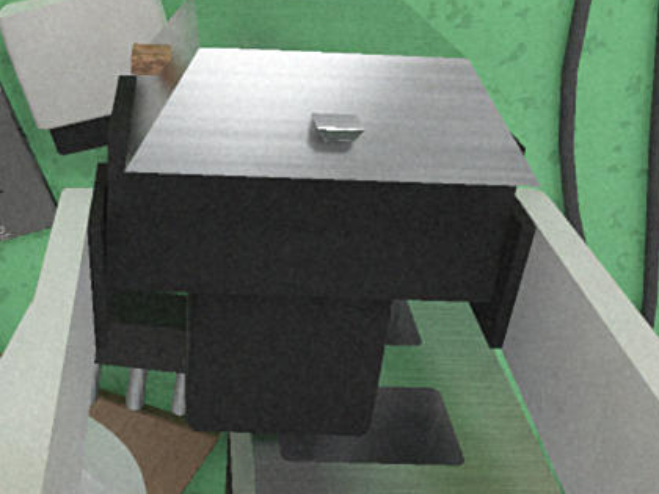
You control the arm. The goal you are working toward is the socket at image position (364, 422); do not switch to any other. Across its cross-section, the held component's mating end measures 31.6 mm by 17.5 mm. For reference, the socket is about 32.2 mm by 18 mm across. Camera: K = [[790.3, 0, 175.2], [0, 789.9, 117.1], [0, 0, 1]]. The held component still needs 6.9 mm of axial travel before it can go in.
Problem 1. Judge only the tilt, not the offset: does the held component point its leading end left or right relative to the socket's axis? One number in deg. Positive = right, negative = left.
-1
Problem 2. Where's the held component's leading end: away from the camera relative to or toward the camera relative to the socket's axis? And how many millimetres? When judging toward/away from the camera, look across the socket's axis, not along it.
toward, 5.3 mm
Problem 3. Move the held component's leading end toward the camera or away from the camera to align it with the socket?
away
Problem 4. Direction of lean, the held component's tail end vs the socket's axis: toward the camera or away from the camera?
away
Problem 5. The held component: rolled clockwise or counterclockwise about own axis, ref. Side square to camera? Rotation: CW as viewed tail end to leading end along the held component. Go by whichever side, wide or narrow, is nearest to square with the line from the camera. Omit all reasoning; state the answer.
counterclockwise
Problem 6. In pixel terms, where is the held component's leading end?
(272, 398)
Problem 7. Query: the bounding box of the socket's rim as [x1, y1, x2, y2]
[272, 384, 467, 465]
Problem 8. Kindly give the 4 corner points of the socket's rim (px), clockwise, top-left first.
(272, 384), (438, 387), (467, 465), (281, 461)
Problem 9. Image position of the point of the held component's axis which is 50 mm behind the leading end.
(300, 144)
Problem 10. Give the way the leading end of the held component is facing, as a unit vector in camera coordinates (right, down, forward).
[-0.04, 0.92, 0.38]
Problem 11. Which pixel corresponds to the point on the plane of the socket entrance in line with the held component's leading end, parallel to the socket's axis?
(270, 426)
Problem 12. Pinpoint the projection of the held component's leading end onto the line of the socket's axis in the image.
(368, 394)
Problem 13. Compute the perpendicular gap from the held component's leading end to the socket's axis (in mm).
17.5 mm
